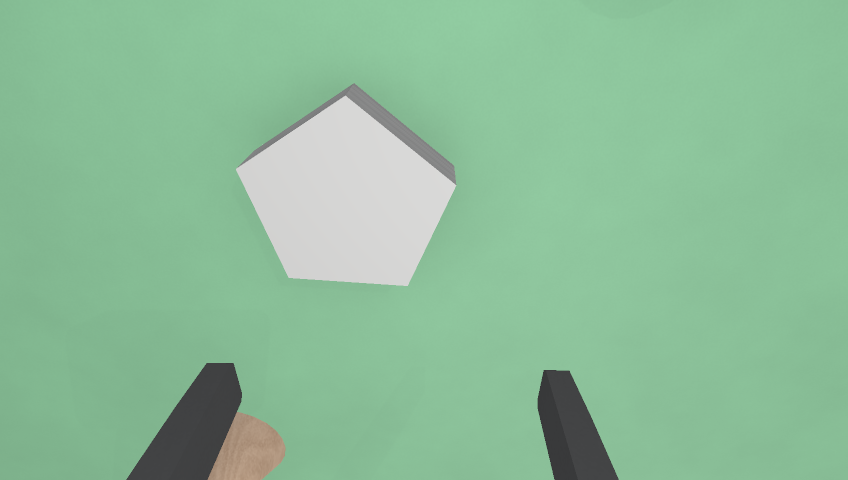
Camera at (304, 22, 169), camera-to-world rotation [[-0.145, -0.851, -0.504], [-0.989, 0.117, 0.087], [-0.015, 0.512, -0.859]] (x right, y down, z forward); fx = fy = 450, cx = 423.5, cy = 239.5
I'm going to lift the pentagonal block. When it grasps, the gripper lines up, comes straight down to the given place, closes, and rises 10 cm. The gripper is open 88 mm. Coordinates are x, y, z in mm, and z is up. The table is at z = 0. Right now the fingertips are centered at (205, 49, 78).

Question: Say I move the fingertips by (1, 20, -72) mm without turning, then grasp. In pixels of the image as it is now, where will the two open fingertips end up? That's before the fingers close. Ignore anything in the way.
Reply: (253, 252) and (457, 256)

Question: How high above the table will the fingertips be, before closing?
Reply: 6 mm

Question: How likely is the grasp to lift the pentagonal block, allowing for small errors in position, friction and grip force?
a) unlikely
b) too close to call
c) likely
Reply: c

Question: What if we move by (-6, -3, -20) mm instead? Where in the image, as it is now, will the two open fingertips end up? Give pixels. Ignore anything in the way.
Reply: (275, 343) and (538, 349)

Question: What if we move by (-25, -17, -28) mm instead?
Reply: (332, 363) and (571, 368)

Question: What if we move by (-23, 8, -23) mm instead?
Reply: (262, 374) and (505, 380)

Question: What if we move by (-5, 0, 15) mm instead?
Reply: (223, 433) and (551, 440)

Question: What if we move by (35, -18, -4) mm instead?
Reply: (262, 264) and (607, 271)

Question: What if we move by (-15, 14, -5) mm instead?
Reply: (218, 402) and (492, 408)
